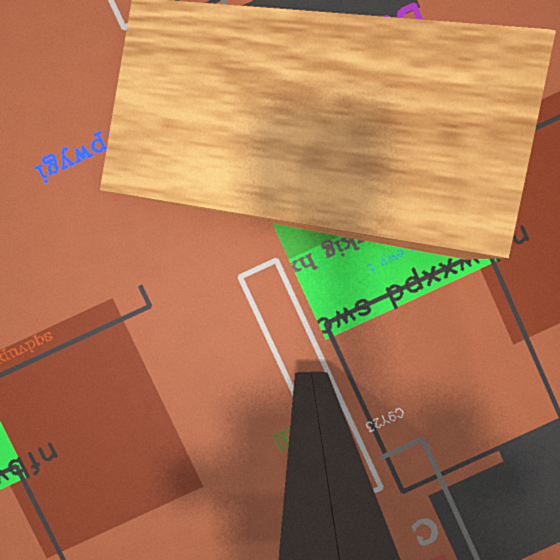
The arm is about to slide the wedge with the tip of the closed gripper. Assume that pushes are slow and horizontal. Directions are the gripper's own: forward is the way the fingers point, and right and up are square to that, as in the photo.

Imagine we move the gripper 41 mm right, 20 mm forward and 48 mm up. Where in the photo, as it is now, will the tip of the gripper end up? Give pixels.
[447, 207]

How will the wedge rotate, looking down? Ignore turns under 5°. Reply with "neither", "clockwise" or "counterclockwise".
counterclockwise
